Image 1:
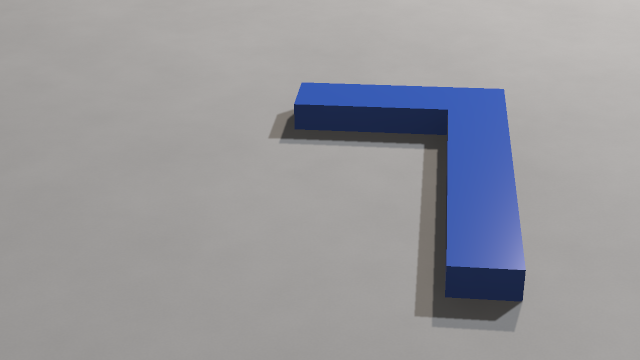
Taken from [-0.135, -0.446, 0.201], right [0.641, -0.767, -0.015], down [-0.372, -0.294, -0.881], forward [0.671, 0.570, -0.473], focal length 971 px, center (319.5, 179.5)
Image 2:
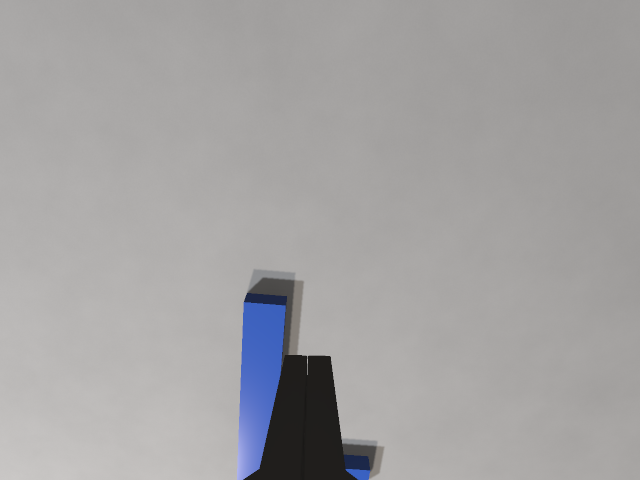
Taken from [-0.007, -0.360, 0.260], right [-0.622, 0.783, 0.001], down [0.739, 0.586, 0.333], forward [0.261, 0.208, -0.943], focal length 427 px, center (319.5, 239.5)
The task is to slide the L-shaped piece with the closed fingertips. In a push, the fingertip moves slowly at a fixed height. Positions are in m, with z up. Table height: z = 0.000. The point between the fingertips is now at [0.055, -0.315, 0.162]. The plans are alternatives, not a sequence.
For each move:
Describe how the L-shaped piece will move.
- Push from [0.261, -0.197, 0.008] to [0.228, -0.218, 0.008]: It slides along with almost no turn.
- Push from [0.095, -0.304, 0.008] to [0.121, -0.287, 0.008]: It slides along with almost no turn.
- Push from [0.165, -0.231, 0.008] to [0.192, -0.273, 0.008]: It slides, and turns counterclockwise by about 15° (seen from above).
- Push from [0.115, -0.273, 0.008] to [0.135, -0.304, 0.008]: It slides, and turns counterclockwise by about 15° (seen from above).
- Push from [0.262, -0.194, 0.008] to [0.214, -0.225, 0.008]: It slides along with almost no turn.
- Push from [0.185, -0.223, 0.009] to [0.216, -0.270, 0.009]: It slides along with almost no turn.
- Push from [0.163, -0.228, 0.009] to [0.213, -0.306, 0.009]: It slides, and turns counterclockwise by about 30° (seen from above).
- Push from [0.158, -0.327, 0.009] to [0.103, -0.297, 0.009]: It slides, and turns clockwise by about 15° (seen from above).
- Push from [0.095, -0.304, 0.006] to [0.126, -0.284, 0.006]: It slides along with almost no turn.
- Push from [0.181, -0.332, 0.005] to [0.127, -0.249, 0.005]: It slides, and turns clockwise by about 35° (seen from above).
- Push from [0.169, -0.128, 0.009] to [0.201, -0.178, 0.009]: It slides, and turns clockwise by about 10° (seen from above).
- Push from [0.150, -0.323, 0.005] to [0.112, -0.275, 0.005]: It slides, and turns clockwise by about 25° (seen from above).
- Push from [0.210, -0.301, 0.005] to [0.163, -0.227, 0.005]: It slides, and turns clockwise by about 30° (seen from above).
